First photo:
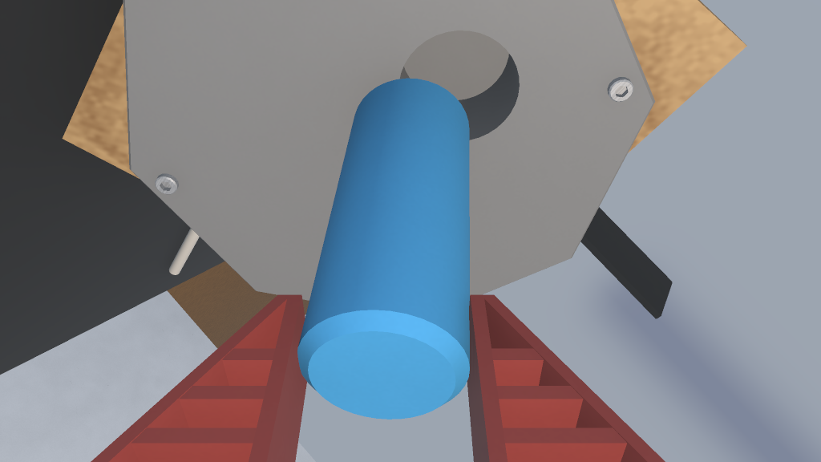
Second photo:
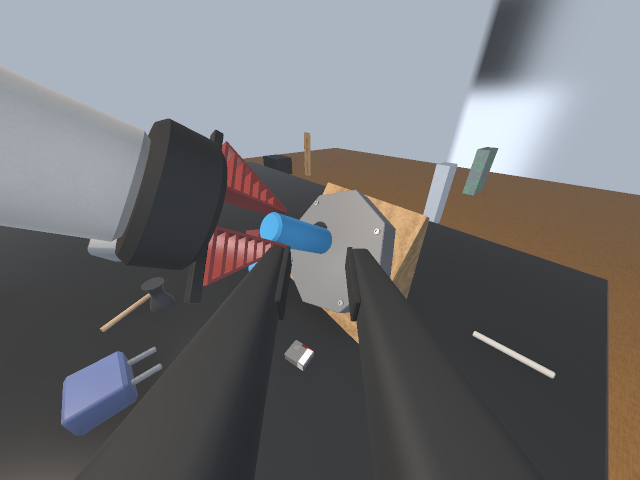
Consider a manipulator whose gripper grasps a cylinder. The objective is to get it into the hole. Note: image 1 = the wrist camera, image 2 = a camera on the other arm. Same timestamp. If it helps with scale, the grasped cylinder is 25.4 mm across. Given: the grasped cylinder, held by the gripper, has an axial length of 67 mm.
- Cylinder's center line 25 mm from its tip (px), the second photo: [305, 237]

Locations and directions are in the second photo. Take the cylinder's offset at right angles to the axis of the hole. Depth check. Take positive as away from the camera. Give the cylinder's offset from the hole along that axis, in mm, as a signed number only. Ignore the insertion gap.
-11.4

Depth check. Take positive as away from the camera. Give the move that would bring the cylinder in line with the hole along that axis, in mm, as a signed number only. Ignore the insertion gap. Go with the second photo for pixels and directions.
+11.4
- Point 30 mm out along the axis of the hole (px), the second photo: [296, 226]
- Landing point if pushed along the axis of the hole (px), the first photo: [411, 120]
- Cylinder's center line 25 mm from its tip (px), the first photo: [403, 196]
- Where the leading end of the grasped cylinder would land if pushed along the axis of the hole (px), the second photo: [324, 241]
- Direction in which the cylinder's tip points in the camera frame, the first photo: [0.07, -0.67, 0.74]

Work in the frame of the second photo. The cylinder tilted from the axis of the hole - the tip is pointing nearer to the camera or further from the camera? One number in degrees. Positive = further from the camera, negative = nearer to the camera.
4.3
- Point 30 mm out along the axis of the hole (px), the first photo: [466, 164]
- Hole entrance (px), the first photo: [458, 89]
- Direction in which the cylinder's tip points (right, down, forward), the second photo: [0.62, 0.16, 0.77]
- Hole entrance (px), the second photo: [318, 233]
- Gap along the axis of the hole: 2.1 mm

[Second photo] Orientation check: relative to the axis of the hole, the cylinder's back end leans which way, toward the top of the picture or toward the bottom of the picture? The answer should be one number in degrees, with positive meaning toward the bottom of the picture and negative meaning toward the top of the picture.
1.3
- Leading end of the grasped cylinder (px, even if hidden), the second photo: [322, 241]
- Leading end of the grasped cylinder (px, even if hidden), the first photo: [411, 125]

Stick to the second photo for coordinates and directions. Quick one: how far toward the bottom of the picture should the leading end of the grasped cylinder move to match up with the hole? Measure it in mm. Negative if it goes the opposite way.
-5.9
